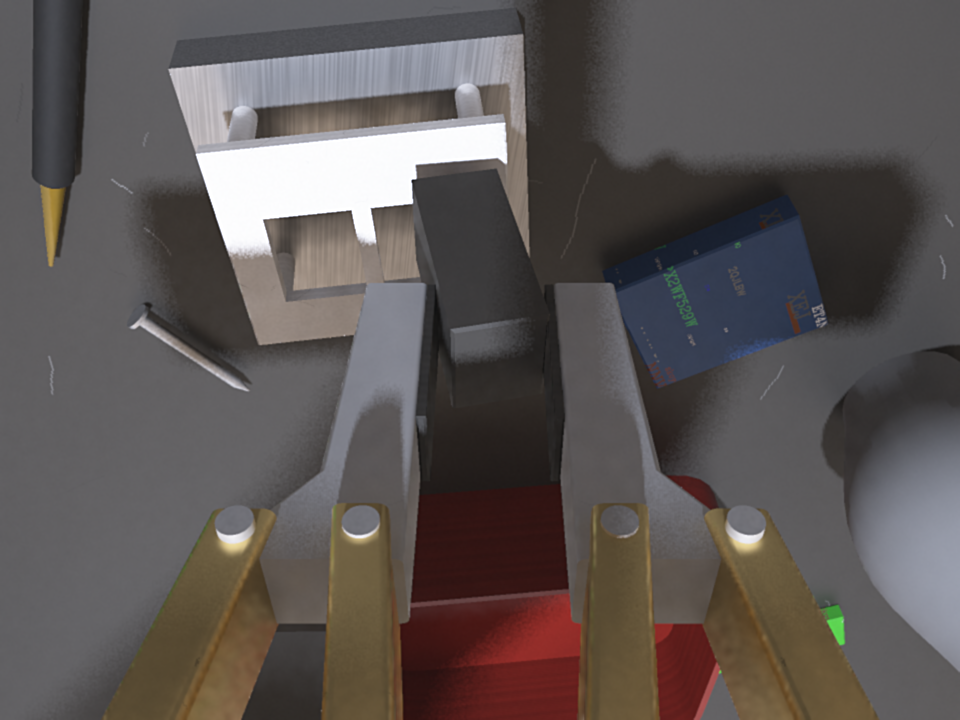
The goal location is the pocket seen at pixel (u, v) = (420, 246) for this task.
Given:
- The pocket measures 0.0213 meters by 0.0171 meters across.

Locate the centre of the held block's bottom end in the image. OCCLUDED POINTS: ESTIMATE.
(454, 214)
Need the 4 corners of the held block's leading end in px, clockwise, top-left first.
(413, 179), (493, 169), (491, 246), (418, 256)
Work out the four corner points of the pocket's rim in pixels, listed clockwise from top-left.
(369, 207), (459, 198), (466, 282), (384, 291)
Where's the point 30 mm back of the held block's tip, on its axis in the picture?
(489, 330)
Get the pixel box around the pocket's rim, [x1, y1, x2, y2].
[369, 198, 466, 291]
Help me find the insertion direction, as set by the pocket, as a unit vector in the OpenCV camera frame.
[-0.10, -0.70, 0.71]
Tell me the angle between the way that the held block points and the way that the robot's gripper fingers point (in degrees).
15.2°
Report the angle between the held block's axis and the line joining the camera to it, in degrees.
41.7°
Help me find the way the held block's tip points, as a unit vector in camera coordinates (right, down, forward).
[-0.22, -0.74, 0.64]
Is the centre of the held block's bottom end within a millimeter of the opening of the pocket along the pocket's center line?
No
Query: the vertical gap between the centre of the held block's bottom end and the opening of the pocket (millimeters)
4.8 mm
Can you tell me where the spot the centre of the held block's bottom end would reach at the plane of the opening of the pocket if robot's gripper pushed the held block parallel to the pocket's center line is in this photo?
(452, 199)
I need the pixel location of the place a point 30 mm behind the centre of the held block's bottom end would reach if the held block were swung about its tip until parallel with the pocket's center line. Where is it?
(468, 322)
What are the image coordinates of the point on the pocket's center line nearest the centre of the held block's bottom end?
(421, 262)
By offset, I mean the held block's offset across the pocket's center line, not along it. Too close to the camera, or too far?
Too close.
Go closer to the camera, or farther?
Farther.
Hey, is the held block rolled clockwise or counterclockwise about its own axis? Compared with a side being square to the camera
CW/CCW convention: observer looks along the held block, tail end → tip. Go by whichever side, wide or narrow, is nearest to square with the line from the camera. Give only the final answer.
Clockwise
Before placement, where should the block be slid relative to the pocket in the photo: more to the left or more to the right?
It should be slid more to the left.
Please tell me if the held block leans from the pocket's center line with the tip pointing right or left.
Left
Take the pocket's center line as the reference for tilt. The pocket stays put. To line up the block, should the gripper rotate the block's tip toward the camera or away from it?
Rotate the tip 4.7° away from the camera.
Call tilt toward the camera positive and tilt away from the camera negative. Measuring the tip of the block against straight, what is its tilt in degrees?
+4.7°
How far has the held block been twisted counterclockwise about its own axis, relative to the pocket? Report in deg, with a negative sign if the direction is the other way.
-3.2
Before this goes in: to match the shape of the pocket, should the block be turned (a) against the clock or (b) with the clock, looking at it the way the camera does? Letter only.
a
